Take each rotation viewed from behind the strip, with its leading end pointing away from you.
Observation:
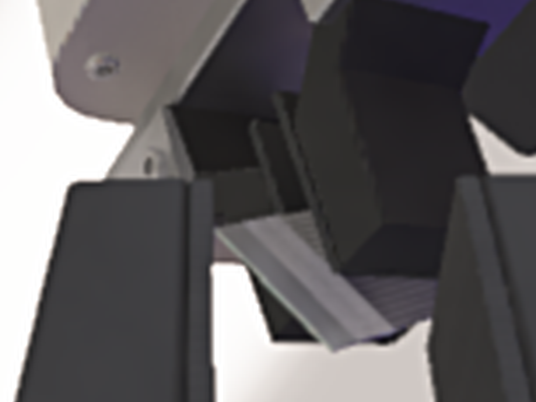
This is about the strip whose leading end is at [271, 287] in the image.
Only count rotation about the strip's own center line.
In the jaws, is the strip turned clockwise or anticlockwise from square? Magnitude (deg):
18° clockwise
